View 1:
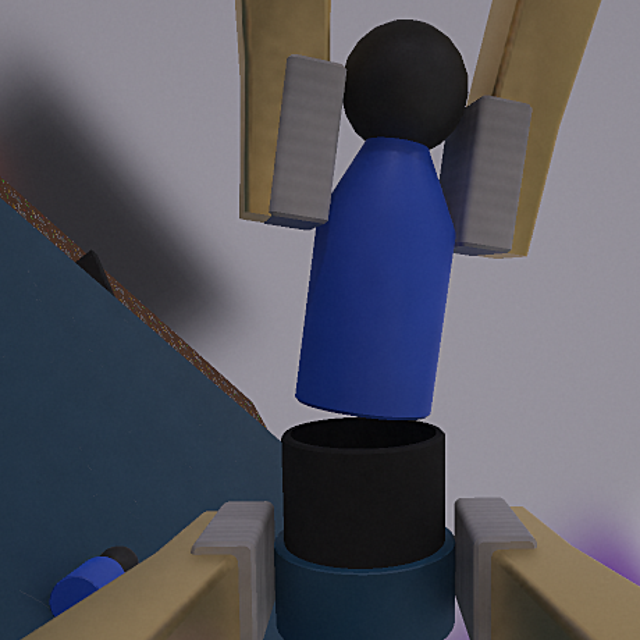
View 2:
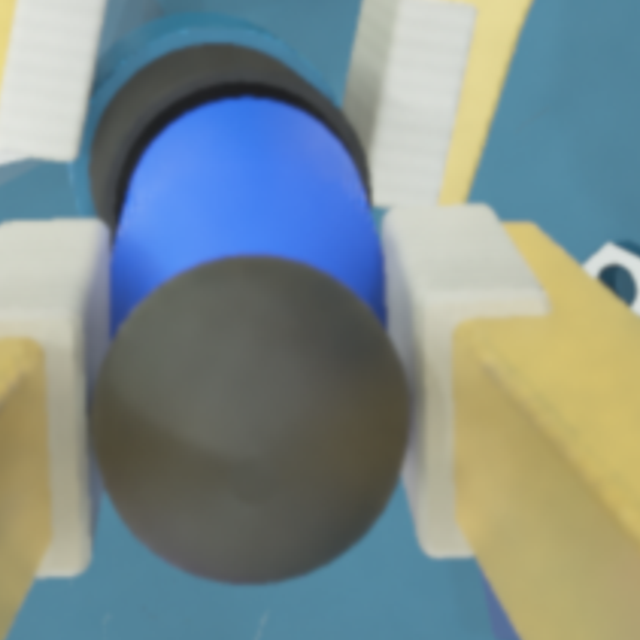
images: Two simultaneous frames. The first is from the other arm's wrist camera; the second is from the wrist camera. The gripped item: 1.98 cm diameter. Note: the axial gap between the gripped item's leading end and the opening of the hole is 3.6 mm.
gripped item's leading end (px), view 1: (362, 407)
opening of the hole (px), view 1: (363, 431)
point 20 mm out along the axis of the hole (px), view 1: (361, 293)
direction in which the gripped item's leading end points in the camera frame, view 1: [-0.13, 0.99, 0.09]
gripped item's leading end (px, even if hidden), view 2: (246, 215)
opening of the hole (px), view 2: (239, 204)
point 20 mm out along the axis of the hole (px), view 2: (279, 266)
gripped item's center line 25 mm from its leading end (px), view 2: (248, 306)
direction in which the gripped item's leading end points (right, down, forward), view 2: [-0.06, -0.08, 1.00]
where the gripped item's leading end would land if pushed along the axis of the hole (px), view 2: (239, 205)
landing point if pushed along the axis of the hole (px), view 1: (362, 431)
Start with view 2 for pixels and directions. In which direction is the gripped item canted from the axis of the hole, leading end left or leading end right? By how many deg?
right, 8.4°
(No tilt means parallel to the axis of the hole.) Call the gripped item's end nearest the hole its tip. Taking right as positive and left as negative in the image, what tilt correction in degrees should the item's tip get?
-8.4°
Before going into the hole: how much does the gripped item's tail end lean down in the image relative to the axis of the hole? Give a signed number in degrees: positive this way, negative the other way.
0.4
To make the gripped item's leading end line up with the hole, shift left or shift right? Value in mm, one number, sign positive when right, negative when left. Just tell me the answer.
-0.1
